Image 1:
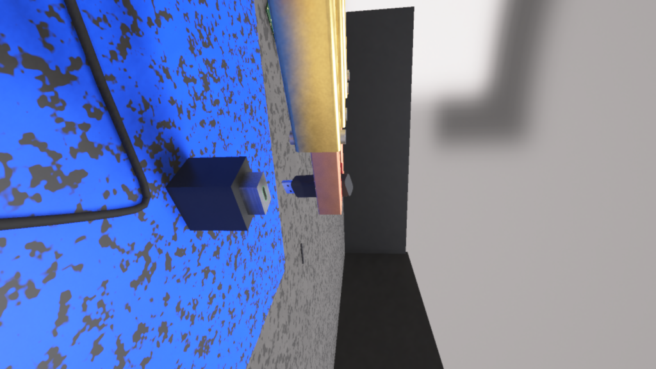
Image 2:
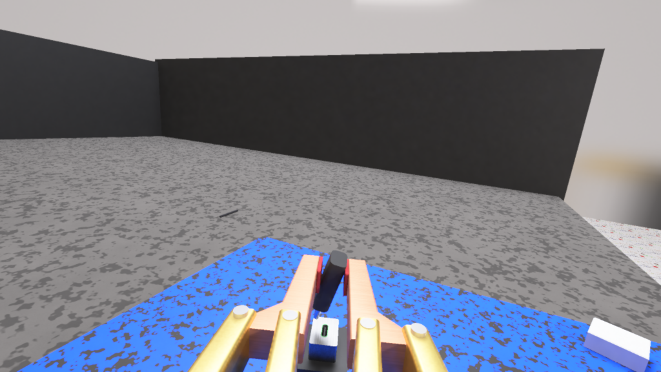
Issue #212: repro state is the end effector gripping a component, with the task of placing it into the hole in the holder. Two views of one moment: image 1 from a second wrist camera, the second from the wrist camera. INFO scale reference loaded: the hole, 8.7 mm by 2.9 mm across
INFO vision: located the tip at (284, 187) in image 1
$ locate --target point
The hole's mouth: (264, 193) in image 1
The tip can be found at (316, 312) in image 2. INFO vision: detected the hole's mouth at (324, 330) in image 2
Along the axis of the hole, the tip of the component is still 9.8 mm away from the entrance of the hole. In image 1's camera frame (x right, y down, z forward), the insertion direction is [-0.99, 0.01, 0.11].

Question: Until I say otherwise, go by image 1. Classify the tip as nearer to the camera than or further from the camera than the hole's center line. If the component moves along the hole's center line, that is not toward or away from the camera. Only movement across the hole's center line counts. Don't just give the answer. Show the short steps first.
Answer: Image 1: tip at (284, 187), hole at (264, 193)
Image 2: tip at (316, 312), hole at (324, 330)
Let g be the gap along the axis, d the offset away from image 1's camera, and s the offset downward in image 1
s ≈ -3.2 mm
In image 1 it looks 10.4 mm out along the axis: 0.95 g + 0.32 d = 10.4
In image 2 it looks -4.6 mm across the axis (right is positive): -0.74 d + 0.67 s = -4.6
Solving: g = 9.8 mm, d = 3.3 mm
=> Further

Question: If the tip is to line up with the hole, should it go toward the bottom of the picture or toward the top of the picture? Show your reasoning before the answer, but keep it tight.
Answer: Tip at (284, 187), hole at (264, 193)
Gap along the axis ≈ 9.8 mm
Pushed straight in, it lands at (266, 187)
Its miss has a component of 6.2 px toward the top of the picture
Scale that way ≈ 1.92 px/mm
Offset = 6.2 / 1.92 = 3.2 mm
=> Down

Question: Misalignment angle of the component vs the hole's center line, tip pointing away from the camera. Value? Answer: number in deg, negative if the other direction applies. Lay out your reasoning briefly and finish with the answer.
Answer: If it were straight, the component would be seen about 75° from end-on
It's seen about 56° from end-on
Its tail end leans 75 - 56 = 19° nearer to the camera, so its tip points further from the camera
=> 19

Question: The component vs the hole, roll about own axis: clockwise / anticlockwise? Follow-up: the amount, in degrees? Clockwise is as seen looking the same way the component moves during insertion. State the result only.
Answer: Anticlockwise, 1°
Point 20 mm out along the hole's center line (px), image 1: (302, 193)
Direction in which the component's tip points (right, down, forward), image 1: [-0.90, 0.03, 0.43]
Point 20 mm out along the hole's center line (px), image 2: (327, 294)
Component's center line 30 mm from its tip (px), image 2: (335, 268)
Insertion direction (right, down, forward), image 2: [-0.08, 0.97, 0.23]
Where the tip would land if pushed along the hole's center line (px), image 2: (315, 329)

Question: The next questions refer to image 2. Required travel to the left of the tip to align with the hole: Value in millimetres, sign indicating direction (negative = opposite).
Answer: -4.6

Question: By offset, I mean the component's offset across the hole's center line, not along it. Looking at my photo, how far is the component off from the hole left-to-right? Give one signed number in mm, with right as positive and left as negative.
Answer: -4.6 mm
